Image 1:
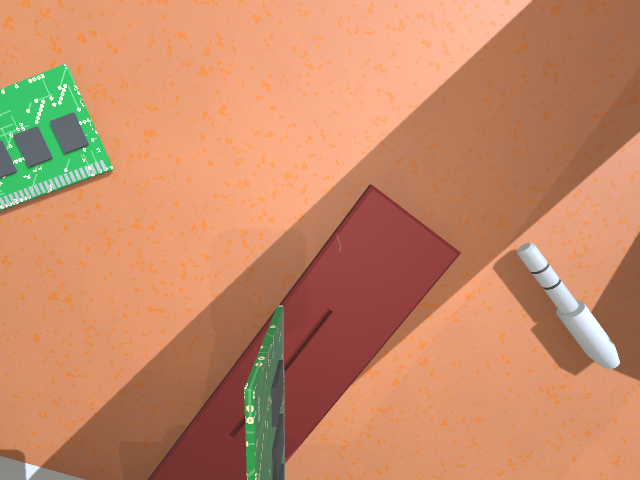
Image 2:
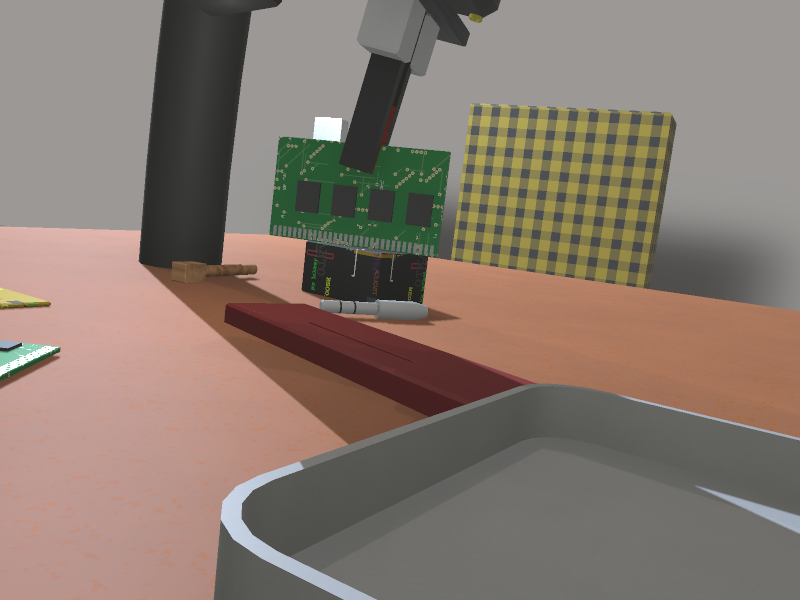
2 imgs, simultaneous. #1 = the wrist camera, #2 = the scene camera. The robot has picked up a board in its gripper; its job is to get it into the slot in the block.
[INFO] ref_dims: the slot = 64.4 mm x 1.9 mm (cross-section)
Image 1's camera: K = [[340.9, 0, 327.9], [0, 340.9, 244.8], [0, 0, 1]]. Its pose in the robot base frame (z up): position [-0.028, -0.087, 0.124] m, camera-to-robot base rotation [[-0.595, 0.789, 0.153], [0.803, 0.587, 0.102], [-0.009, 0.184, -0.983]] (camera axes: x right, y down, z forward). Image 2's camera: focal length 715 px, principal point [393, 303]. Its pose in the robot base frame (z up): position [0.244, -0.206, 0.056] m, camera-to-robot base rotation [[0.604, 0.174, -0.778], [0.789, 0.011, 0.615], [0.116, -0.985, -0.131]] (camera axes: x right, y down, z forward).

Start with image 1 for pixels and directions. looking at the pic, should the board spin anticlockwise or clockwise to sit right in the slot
clockwise
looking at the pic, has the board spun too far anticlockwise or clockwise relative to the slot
anticlockwise
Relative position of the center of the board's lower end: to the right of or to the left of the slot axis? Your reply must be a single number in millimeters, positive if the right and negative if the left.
4.0
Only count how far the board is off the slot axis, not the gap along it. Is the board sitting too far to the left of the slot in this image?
No
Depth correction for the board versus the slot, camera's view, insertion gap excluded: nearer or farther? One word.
farther
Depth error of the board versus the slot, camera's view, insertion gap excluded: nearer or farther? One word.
nearer
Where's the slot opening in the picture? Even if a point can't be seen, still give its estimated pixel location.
[278, 376]
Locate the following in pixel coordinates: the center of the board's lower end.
[281, 416]
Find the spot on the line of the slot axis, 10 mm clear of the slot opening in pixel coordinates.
[274, 392]
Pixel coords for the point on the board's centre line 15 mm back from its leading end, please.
[273, 460]
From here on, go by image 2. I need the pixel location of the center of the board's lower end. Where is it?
[350, 245]
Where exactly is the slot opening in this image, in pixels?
[356, 340]
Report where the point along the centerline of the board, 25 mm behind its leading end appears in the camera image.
[358, 175]
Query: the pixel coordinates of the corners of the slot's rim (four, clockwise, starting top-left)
[308, 322], [313, 322], [414, 360], [409, 361]
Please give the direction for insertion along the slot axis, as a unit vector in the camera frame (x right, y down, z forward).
[-0.12, 0.98, 0.13]
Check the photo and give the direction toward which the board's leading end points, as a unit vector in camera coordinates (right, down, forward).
[-0.12, 0.99, 0.12]
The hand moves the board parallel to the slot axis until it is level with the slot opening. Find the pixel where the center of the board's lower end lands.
[341, 334]
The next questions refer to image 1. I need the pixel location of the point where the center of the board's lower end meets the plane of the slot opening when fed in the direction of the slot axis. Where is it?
[294, 356]
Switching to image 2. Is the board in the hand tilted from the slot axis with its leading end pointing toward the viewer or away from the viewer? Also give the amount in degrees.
toward, 1 degree
